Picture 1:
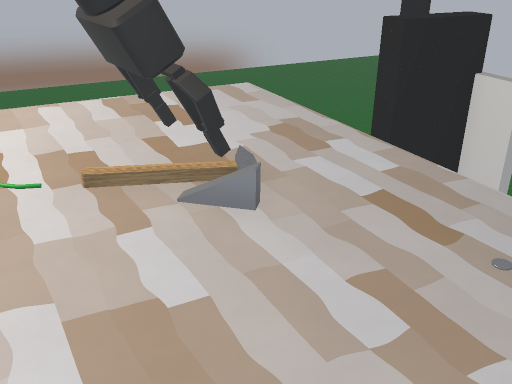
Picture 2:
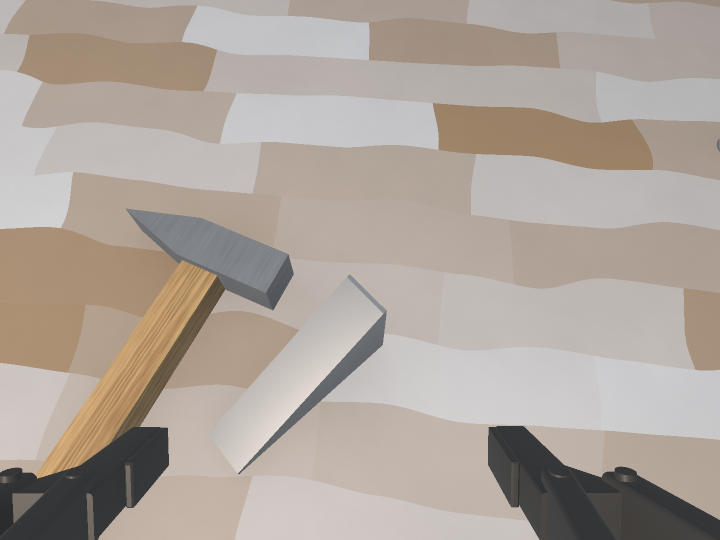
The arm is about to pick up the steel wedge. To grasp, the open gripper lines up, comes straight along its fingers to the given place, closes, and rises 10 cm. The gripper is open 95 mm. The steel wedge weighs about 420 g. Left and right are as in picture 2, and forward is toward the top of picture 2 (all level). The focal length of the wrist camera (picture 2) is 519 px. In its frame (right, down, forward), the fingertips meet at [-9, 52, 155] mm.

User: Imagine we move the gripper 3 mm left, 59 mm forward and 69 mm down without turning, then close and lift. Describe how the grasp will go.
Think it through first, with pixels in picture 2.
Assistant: Open fingertips: [232, 332] and [436, 331]
Their height above the table: 21 mm
Way in: clear.
The fingers overlap it by 22 mm from their tips.
Width at the pads: 45 mm
Once gripped, the pads press on it head-on.
Weight: about 420 g
Center of mass: [317, 361]
The pads can hold that.
Answer: It's held firmly, and lifts cleanly.

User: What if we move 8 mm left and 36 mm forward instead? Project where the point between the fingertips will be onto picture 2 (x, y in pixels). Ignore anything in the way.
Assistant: [306, 330]

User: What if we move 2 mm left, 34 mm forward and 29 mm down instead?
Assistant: [329, 360]
